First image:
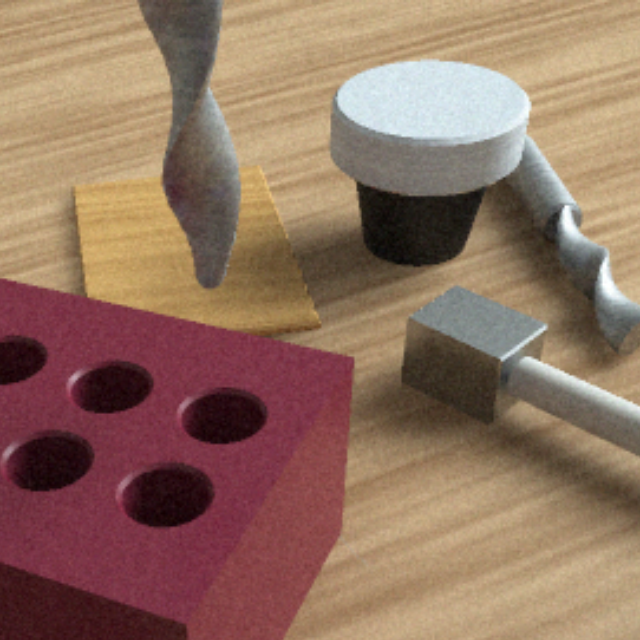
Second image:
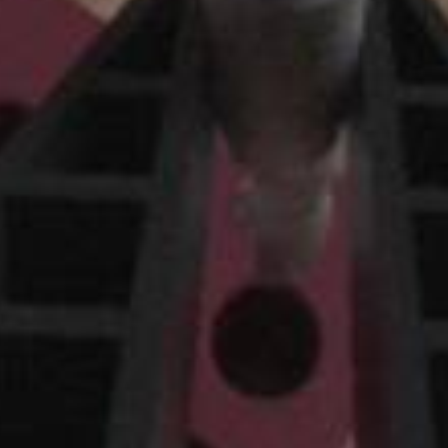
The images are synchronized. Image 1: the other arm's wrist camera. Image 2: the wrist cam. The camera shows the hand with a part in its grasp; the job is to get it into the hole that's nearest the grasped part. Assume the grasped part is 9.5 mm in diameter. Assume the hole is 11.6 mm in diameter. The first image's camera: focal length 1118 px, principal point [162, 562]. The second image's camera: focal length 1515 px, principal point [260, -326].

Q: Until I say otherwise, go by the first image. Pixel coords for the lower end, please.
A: [210, 267]
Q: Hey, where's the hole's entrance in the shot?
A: [221, 414]
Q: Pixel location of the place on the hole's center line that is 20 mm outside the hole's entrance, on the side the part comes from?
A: [218, 289]
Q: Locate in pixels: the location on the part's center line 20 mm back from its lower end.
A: [194, 122]
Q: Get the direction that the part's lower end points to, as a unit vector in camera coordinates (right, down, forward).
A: [0.13, 0.64, 0.76]
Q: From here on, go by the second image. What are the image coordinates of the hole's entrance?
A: [263, 339]
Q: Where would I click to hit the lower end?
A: [277, 237]
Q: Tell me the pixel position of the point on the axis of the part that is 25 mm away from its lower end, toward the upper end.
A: [279, 174]
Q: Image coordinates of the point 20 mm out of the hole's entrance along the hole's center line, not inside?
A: [280, 290]
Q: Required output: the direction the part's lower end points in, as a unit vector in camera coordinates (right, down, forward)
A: [0.00, 0.53, 0.85]
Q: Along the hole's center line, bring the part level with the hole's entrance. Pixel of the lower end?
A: [261, 291]
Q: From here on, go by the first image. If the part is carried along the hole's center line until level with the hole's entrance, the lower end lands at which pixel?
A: [215, 394]
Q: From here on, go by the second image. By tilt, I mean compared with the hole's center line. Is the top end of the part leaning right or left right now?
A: Left
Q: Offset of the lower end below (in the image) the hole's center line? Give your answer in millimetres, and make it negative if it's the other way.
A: -5
